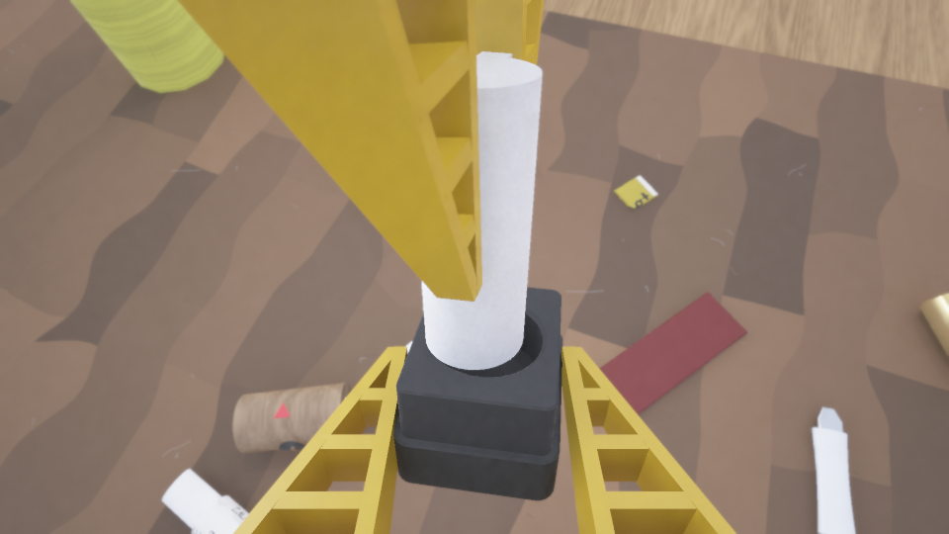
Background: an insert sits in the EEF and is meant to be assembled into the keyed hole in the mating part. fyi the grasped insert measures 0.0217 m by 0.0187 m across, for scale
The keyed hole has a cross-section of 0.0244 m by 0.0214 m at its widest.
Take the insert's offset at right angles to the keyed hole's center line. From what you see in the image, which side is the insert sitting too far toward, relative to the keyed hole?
The left
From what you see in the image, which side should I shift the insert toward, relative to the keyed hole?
The right
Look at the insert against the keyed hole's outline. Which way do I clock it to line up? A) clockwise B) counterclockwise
B
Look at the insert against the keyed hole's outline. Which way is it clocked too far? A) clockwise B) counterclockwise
A
